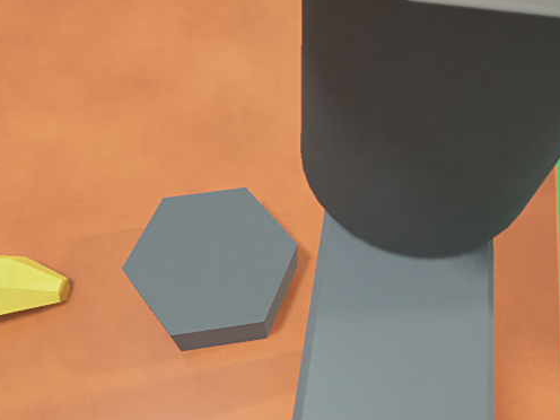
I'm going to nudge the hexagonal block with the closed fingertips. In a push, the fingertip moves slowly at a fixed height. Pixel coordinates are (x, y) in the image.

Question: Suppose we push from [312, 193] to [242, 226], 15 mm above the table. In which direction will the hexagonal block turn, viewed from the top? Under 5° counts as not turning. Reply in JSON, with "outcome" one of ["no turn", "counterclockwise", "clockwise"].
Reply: {"outcome": "counterclockwise"}
